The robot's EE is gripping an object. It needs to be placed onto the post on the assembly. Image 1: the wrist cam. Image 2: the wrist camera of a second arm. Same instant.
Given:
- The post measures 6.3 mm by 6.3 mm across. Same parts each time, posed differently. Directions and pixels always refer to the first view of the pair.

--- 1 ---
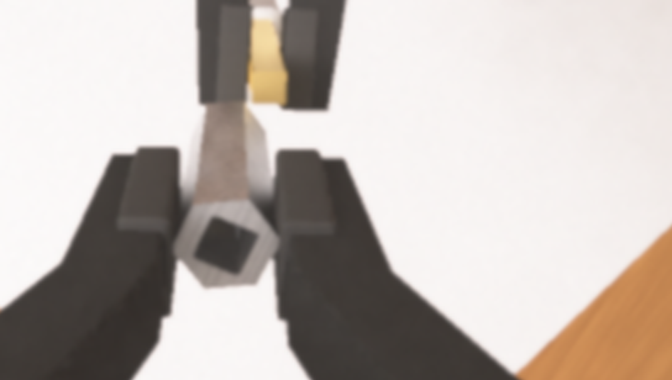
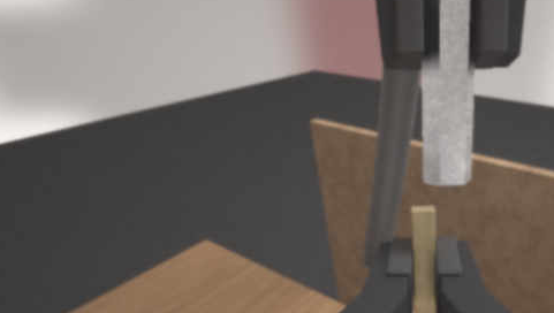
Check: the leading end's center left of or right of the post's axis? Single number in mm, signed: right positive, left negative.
-8.0
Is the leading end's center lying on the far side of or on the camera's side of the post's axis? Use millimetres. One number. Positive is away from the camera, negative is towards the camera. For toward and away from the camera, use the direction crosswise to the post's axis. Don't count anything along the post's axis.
6.4
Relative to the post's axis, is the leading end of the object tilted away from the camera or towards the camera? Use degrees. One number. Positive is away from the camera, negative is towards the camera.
0
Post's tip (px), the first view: (268, 88)

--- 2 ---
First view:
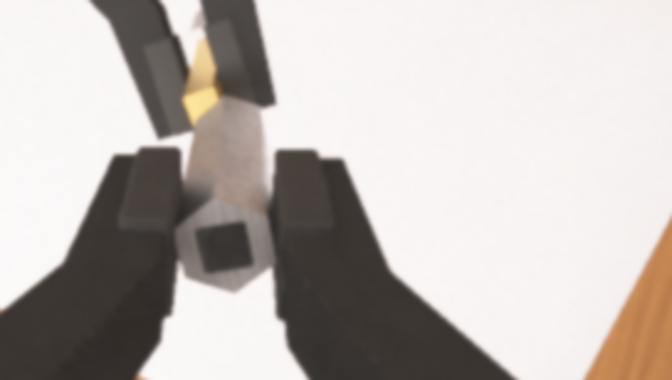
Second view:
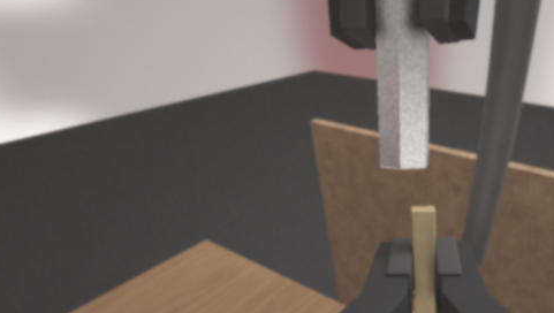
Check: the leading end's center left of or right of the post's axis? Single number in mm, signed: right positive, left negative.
5.6
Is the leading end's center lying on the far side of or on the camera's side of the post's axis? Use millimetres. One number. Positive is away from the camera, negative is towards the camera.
0.9
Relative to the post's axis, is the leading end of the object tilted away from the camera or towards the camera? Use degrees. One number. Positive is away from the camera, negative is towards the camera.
-1
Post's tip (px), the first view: (203, 107)
